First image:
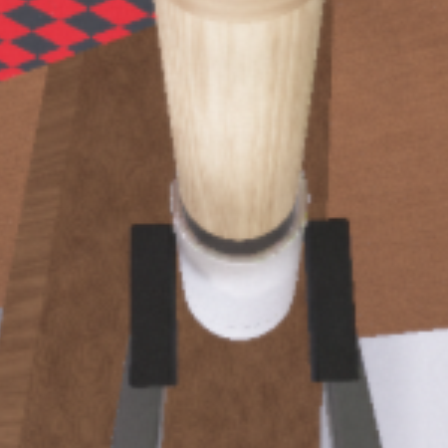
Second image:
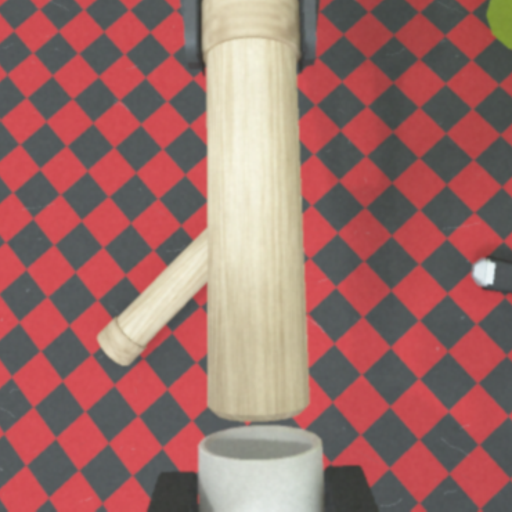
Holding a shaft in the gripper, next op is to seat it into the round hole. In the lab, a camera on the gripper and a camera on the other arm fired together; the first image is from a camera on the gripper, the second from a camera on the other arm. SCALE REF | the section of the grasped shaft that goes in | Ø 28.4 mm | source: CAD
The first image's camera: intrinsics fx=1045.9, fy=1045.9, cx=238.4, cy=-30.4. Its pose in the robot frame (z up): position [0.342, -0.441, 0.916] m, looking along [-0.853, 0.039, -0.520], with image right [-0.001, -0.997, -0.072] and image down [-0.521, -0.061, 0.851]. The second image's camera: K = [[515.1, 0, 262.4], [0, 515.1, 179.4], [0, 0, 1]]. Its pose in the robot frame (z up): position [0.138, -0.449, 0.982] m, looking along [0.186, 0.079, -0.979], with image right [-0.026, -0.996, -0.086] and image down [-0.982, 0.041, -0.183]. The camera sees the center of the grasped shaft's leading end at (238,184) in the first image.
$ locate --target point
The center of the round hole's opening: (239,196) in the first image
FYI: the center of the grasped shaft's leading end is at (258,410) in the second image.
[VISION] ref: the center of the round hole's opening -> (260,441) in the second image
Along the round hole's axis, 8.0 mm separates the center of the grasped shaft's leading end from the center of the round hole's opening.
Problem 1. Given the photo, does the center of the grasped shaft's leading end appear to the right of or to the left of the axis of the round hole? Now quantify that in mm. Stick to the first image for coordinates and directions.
0 mm

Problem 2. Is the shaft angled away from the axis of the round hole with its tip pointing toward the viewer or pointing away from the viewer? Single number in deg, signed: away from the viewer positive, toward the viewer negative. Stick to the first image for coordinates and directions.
0

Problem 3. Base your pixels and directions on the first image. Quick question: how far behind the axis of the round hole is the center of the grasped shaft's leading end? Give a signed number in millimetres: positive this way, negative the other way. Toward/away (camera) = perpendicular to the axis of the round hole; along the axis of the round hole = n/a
0
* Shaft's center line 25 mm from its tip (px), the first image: (238,142)
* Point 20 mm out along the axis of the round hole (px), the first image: (239,165)
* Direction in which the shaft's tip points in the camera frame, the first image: [0.00, 0.54, 0.84]
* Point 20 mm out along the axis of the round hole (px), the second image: (258,365)
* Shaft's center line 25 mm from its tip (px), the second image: (256,317)
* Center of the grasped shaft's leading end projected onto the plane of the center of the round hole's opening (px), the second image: (259,441)
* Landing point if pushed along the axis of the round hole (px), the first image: (238,196)
